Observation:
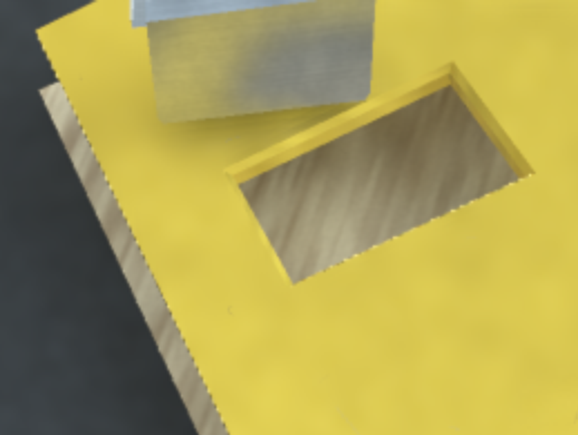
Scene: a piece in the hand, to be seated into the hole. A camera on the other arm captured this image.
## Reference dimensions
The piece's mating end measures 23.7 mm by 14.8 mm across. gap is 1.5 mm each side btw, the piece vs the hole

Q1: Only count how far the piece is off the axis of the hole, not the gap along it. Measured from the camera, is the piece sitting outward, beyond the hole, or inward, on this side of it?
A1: Outward
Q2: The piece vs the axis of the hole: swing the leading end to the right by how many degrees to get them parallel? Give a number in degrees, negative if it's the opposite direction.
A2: +8.2
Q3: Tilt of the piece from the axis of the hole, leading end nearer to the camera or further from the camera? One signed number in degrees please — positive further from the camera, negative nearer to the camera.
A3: -2.4
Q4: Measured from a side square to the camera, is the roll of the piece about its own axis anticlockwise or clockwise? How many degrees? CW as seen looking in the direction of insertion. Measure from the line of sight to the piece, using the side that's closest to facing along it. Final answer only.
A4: Anticlockwise, 2.6°
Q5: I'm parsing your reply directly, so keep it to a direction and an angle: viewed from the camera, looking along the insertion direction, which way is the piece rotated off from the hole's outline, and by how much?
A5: clockwise 18.0°
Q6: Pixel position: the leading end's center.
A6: [258, 69]
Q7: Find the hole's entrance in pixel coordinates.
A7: [372, 171]
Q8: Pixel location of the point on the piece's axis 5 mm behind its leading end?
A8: [257, 34]
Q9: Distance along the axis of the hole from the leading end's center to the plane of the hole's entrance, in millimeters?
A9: 3 mm
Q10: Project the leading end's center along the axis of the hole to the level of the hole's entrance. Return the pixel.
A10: [262, 86]
